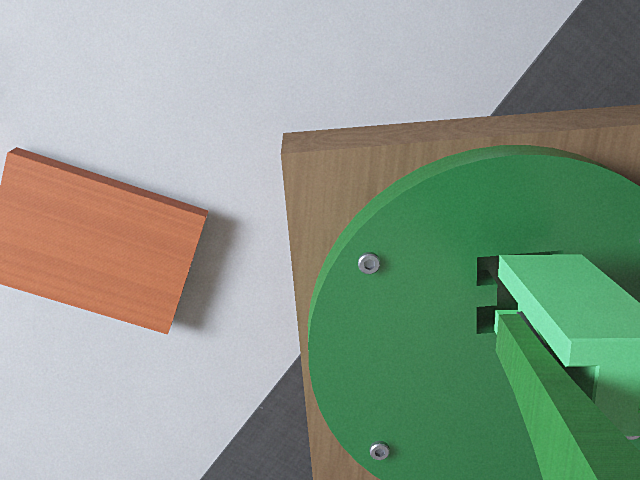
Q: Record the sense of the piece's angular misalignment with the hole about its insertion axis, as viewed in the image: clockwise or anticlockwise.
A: clockwise
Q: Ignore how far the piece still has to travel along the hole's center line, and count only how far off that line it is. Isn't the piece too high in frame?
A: Yes
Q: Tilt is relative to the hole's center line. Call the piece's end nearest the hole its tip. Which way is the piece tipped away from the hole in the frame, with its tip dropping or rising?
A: dropping
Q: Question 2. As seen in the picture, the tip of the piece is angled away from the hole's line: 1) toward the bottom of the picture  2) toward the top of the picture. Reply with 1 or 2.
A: 1
